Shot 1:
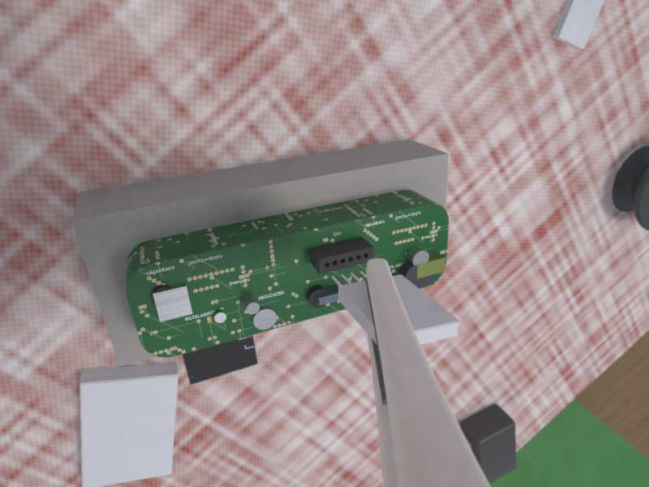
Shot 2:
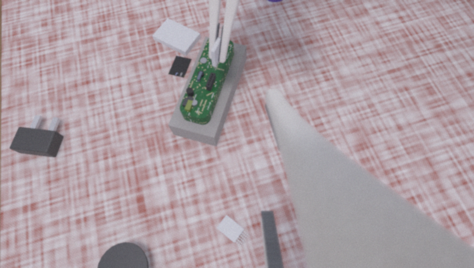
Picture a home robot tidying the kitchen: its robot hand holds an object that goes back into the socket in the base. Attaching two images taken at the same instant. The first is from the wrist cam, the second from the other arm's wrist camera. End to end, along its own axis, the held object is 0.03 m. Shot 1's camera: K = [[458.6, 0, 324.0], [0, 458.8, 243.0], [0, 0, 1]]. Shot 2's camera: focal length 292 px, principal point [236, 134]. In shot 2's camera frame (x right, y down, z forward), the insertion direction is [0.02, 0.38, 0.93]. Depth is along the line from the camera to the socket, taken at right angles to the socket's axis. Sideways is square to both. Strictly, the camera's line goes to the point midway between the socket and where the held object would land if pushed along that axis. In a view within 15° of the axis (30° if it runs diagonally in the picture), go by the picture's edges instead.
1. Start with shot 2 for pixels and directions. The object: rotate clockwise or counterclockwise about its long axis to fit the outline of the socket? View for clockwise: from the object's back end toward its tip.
Counterclockwise
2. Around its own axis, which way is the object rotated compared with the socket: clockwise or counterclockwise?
Clockwise
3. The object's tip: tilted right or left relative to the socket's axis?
Left
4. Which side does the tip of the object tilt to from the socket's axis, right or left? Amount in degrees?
2.0° left
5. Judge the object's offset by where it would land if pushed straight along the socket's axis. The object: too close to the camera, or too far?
Too far
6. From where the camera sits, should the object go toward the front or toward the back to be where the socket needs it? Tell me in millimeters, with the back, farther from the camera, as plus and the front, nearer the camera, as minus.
-2 mm
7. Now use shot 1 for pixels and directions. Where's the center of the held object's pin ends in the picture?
[356, 273]
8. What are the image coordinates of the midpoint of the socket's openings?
[346, 260]
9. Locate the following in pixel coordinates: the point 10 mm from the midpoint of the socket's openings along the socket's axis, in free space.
[361, 275]
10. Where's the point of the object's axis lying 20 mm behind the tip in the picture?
[396, 311]
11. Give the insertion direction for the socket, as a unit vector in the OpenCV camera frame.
[-0.36, -0.38, 0.85]
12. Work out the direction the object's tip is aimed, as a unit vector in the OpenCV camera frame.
[-0.36, -0.34, 0.87]
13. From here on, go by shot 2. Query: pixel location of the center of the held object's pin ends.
[217, 64]
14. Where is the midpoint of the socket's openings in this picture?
[210, 79]
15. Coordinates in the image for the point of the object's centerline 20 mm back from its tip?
[216, 51]
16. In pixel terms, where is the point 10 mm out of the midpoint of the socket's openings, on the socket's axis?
[209, 74]
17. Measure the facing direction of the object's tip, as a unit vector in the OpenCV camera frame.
[-0.02, 0.37, 0.93]
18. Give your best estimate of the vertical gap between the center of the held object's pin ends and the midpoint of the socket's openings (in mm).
21
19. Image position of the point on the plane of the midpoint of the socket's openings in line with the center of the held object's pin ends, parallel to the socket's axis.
[219, 76]
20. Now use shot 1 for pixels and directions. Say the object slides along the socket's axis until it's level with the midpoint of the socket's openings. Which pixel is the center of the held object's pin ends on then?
[325, 241]
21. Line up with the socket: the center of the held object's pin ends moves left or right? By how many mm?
1 mm right
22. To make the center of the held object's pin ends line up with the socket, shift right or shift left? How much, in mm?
1 mm right
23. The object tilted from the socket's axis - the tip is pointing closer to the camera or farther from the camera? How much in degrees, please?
1.8° farther
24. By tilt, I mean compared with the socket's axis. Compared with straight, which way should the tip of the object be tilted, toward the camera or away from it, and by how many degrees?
Toward the camera, 1.8°
